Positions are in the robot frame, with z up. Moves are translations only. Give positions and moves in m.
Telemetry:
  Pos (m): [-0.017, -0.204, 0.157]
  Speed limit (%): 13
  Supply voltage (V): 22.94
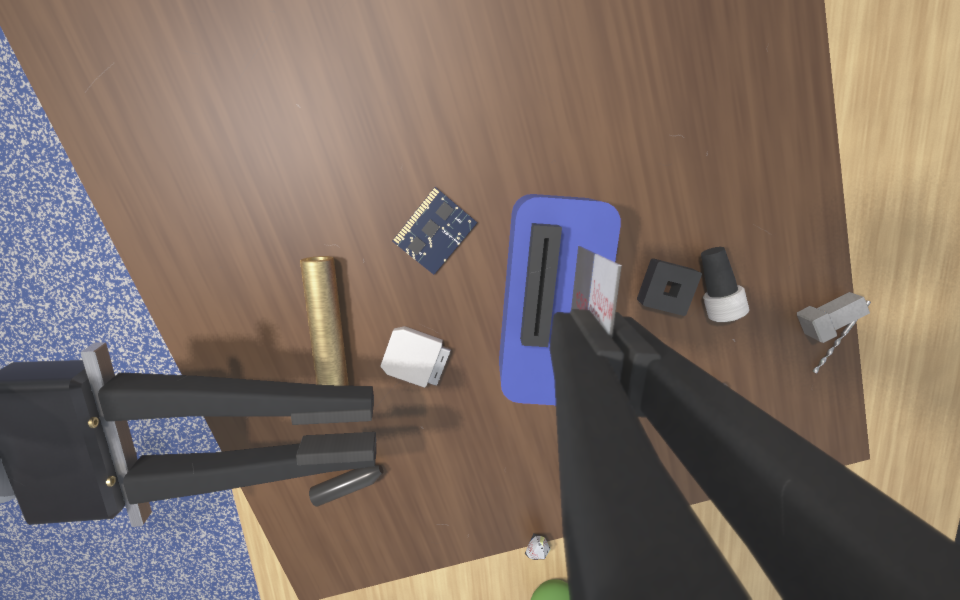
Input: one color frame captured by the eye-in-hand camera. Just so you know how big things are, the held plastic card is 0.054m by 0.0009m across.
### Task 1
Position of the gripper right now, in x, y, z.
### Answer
[-0.017, -0.204, 0.157]
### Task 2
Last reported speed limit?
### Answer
13%
